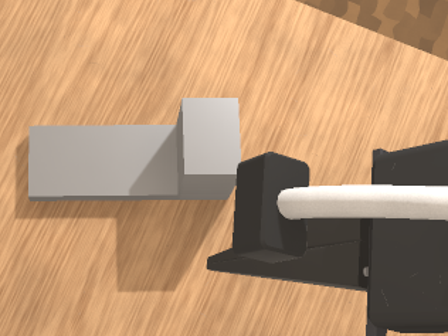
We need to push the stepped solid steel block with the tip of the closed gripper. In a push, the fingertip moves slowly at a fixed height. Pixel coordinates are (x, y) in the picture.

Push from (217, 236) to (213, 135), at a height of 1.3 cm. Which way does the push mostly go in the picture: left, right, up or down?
up

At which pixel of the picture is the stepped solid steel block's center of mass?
(166, 155)

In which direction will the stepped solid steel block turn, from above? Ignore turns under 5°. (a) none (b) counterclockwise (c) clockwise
b
